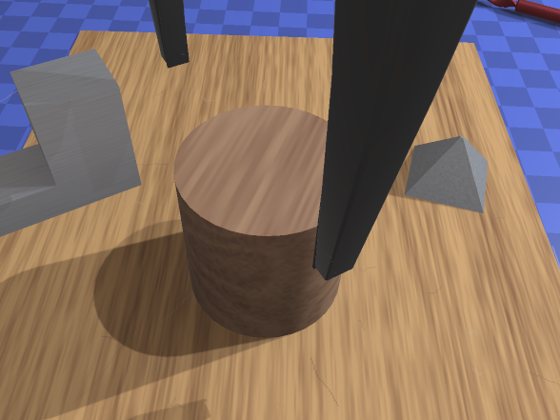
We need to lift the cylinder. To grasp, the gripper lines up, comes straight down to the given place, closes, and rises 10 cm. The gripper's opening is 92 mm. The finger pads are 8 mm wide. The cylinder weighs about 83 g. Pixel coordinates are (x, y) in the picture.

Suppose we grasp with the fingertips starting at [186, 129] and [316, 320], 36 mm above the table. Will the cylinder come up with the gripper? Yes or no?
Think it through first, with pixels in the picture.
Way in: clear.
The fingers overlap it by 20 mm from their tips.
Width at the pads: 54 mm
Once gripped, the pads press on it about 5° from head-on.
Weight: about 83 g
Center of mass: [266, 222], 8 mm horizontally from the middle of where it's gripped
The pads can hold that.
Answer: Yes
